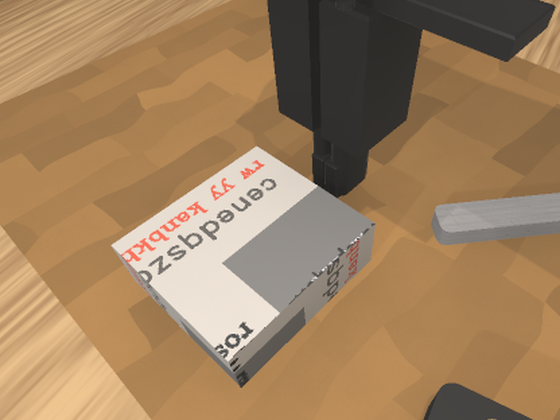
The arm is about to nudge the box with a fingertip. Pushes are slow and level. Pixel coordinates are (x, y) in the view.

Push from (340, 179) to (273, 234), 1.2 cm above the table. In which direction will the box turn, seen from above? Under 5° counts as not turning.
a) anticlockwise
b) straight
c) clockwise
b
